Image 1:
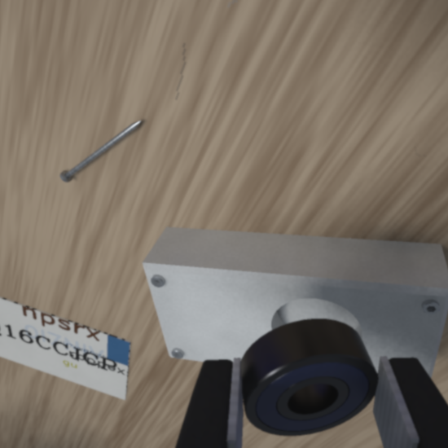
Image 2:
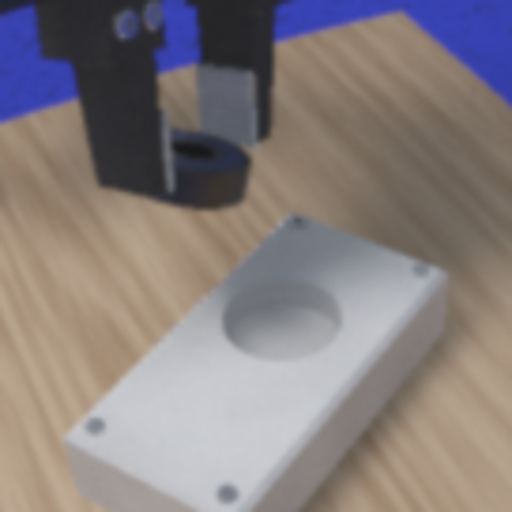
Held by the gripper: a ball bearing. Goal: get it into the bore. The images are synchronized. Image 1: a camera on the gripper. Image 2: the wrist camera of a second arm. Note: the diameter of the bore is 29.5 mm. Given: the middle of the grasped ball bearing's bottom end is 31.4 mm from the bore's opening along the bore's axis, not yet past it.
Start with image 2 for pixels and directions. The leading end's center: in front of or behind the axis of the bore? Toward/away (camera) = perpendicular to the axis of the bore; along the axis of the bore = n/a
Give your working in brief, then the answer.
Image 2: leading end at (184, 185), bore at (282, 318)
Image 1: leading end at (302, 362), bore at (315, 331)
Let g be the gap along the axis, d the offset away from image 2's camera, and s the offset to the right in image 2
s ≈ -20.7 mm
In image 2 it looks 32.7 mm out along the axis: 0.72 g + 0.69 d + 0.03 s = 32.7
In image 1 it looks 7.2 mm out along the axis: 0.76 g - 0.43 d + 0.48 s = 7.2
Solving: g = 31.4 mm, d = 15.6 mm
=> Behind
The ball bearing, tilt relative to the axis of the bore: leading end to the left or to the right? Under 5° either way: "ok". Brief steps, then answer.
Leading end at (184, 185)
10 mm back along its center line: (191, 146)
If it were straight, that would be at (180, 151)
The difference has a component of 11.0 px to the right
At about 4.35 px/mm, that's 11.0 / 4.35 = 2.5 mm
Its tail end leans asin(2.5 / 10) = 14° that way, so its leading end points to the left
=> Left
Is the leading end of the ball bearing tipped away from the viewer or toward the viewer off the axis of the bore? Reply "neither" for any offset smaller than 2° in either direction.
Toward
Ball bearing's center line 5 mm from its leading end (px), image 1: (307, 381)
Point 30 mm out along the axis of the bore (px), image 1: (306, 420)
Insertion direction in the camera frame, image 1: [0.21, -0.53, 0.82]
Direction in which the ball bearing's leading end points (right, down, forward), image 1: [-0.16, -0.55, 0.82]
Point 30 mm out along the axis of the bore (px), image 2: (277, 223)
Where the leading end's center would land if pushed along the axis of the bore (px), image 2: (195, 283)
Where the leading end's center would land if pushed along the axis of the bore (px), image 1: (314, 271)
